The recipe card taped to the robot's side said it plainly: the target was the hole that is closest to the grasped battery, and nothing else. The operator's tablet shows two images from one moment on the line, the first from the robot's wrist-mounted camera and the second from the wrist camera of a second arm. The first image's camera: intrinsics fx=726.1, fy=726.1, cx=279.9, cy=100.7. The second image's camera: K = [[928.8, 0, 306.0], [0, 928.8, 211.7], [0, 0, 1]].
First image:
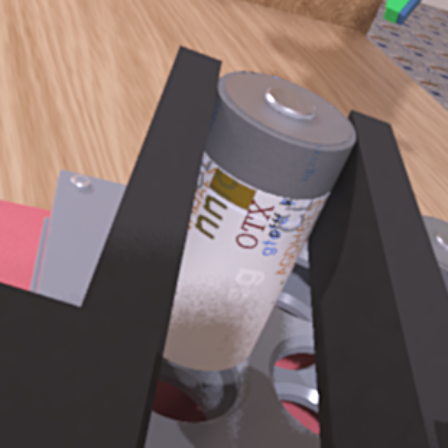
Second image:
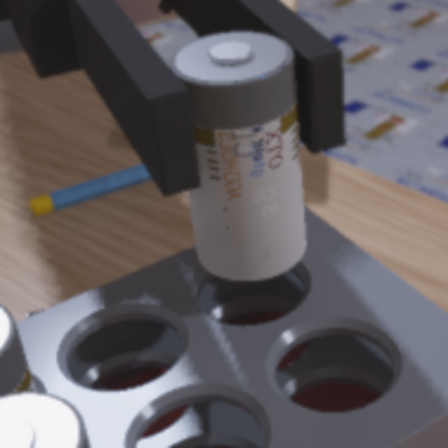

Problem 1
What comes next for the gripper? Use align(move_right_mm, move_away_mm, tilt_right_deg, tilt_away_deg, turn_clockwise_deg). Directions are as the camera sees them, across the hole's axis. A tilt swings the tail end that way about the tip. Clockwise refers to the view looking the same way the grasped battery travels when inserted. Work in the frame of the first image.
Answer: align(1.4, 0.3, 0, 0, 0)
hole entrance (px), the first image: (182, 361)
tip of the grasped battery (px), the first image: (193, 320)
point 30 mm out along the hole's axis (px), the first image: (234, 247)
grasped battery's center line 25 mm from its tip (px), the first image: (237, 221)
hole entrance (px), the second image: (250, 285)
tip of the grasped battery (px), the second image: (251, 248)
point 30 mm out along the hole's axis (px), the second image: (238, 182)
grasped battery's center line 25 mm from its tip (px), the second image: (242, 158)
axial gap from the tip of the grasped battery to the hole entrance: 10.7 mm
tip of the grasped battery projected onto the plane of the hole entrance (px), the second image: (255, 283)
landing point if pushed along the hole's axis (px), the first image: (175, 359)
